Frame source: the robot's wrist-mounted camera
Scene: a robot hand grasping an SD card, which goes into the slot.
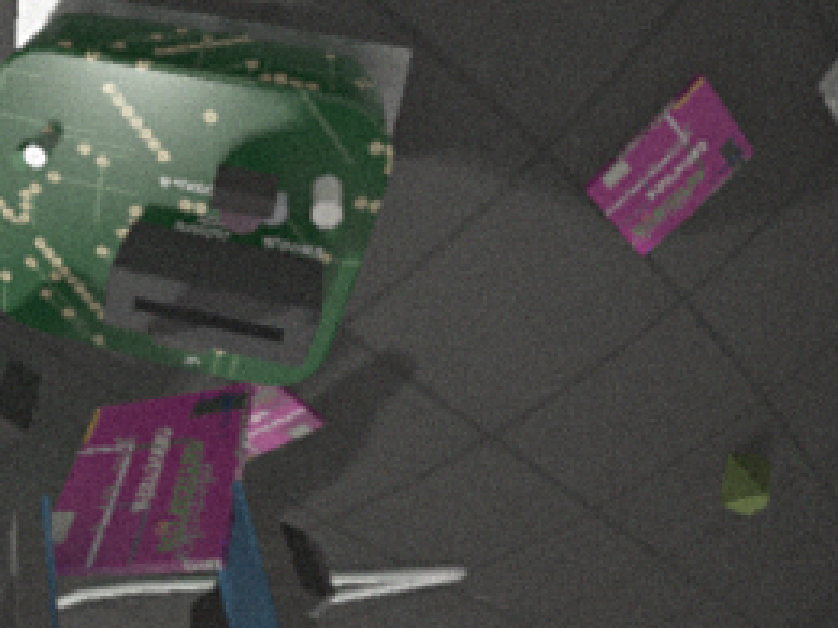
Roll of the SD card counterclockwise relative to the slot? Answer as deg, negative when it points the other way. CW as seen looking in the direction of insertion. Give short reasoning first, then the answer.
Across its leading end, its midline runs from (100,411) to (252,386)
Matched to the slot, that would run from (96,382) to (252,417)
So it's rolled about 29° counterclockwise
So: 29

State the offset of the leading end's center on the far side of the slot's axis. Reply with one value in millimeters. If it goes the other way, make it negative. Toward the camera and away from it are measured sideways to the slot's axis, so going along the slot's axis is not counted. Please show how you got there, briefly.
Leading end at (174,400), slot at (208,320)
Gap along the axis ≈ 14.3 mm
Pushed straight in, it lands at (193,338)
Its miss has a component of 21.3 px away from the camera
Scale that way ≈ 4.63 px/mm
Offset = 21.3 / 4.63 = 4.6 mm
So: 4.6

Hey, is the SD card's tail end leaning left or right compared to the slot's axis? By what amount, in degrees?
right, 2°

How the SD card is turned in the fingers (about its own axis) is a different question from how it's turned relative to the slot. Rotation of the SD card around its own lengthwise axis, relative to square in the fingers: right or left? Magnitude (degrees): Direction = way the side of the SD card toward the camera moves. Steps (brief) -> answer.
Across its leading end, its midline runs from (100,411) to (252,386)
Square in the fingers, that would run from (96,385) to (253,414)
So it's rolled about 26° left
So: left, 26°

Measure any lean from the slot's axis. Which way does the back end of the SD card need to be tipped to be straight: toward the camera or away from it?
The back end needs to be tipped away from the camera.

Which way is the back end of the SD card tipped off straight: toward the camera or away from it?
The back end is tipped toward the camera.

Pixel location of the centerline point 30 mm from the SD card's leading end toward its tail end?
(126,557)

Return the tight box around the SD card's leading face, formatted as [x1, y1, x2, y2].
[98, 380, 254, 416]

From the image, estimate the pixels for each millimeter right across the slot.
6.2

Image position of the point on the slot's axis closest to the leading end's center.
(191,382)

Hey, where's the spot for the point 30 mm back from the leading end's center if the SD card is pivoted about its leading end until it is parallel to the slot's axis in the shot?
(115,568)
